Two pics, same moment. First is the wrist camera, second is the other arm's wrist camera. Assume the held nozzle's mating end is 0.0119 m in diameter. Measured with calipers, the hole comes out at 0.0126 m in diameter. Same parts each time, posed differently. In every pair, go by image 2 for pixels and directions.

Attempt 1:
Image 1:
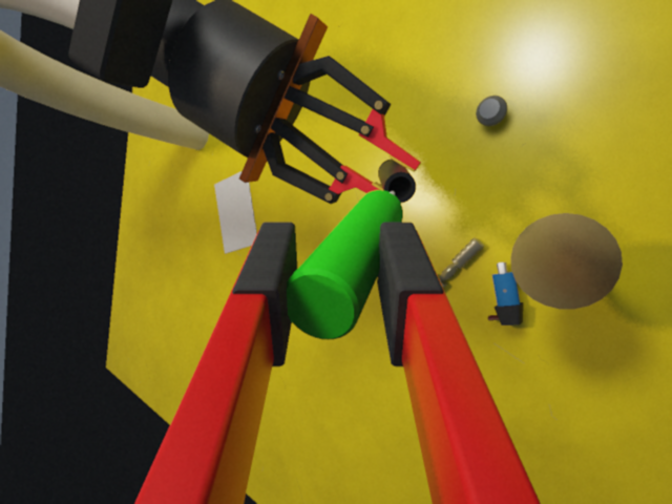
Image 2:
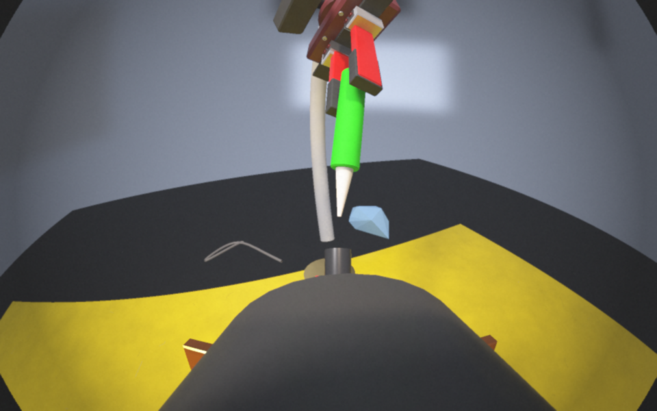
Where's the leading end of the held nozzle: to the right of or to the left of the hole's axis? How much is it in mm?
right, 1.0 mm
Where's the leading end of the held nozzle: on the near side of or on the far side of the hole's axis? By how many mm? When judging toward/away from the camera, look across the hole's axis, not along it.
near side, 7.5 mm
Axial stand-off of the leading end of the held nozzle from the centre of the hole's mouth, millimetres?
20.9 mm

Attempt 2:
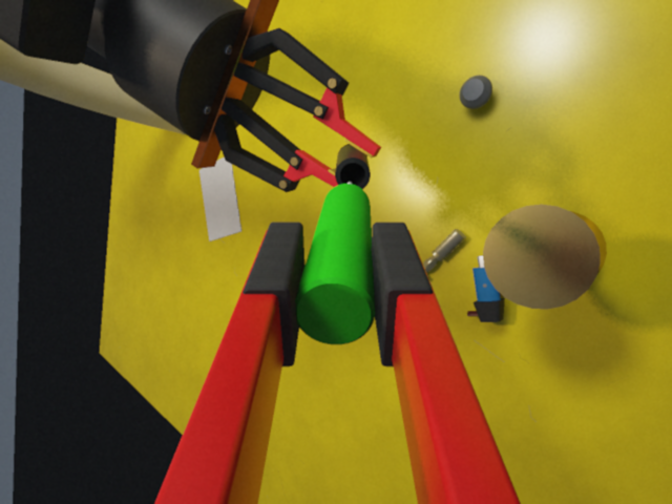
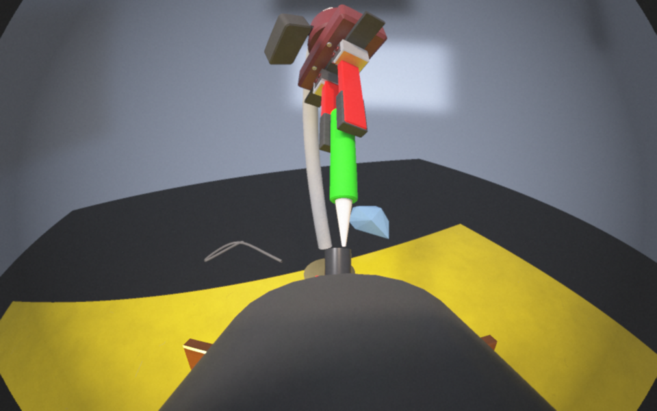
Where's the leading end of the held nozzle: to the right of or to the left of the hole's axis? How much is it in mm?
right, 4.0 mm
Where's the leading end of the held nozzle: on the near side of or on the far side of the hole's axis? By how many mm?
far side, 0.7 mm
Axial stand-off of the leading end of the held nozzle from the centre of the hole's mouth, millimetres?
2.5 mm

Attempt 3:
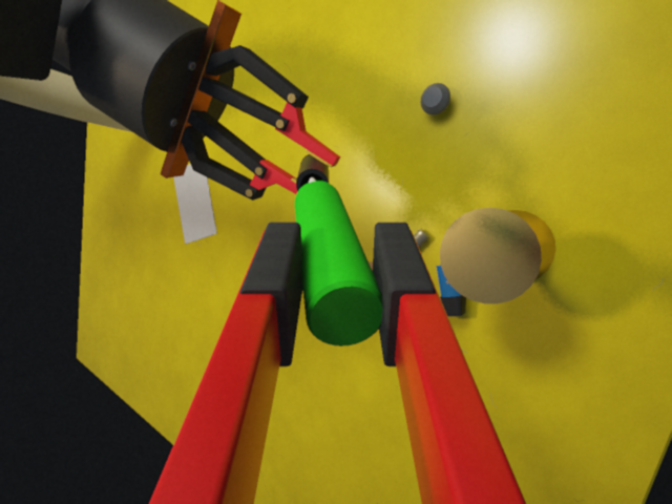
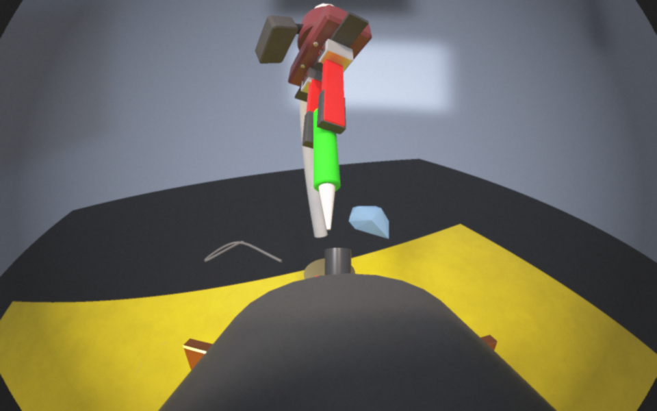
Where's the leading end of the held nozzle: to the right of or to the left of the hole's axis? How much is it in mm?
left, 6.1 mm
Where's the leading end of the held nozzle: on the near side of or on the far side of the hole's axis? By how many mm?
near side, 2.8 mm
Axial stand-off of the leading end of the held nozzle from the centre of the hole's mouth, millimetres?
13.3 mm

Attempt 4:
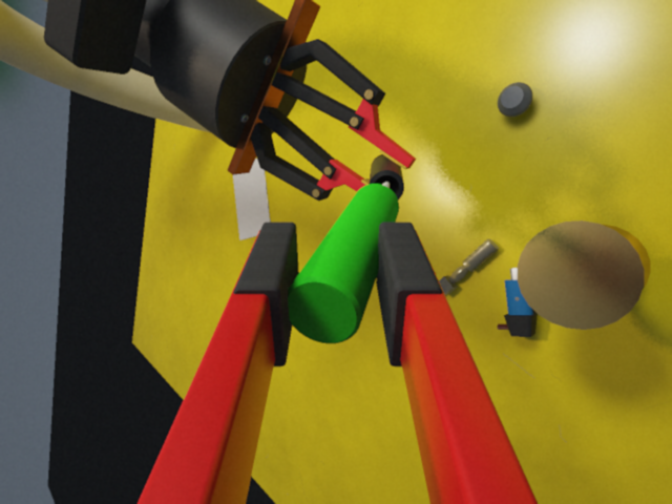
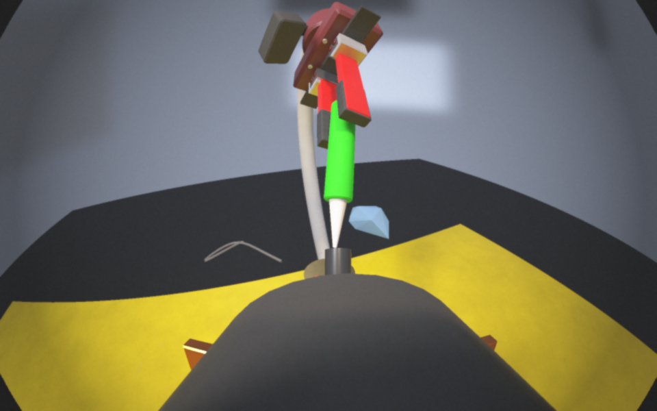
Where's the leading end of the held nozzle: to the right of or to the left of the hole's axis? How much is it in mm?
left, 2.0 mm
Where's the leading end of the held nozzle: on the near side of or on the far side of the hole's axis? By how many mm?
near side, 0.9 mm
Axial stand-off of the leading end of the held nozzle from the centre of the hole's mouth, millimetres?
1.5 mm

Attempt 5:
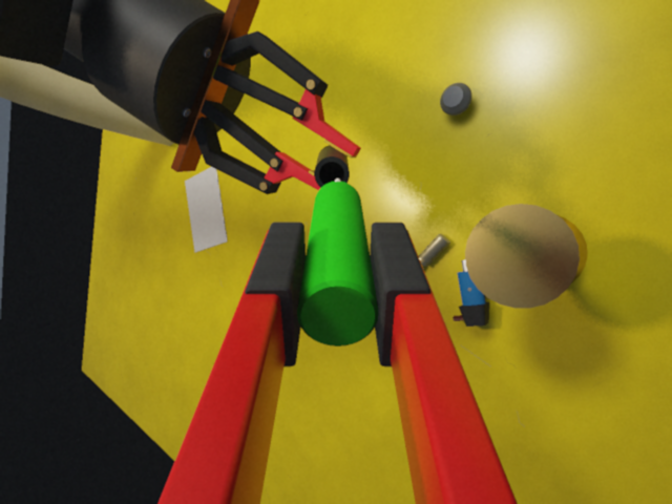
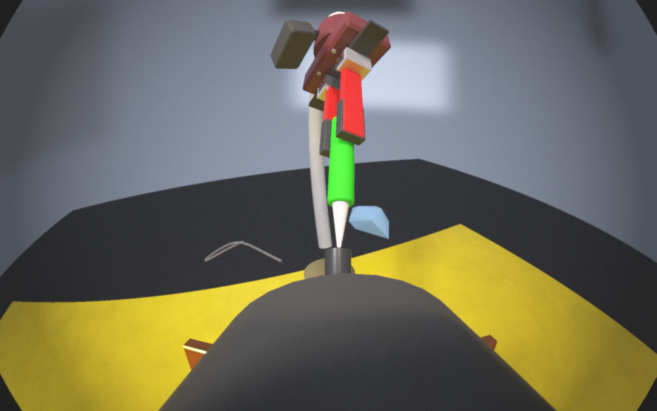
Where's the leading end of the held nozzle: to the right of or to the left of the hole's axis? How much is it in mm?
right, 0.8 mm
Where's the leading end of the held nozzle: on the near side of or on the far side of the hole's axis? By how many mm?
far side, 3.9 mm
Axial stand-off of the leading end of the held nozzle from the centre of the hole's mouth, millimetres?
2.2 mm
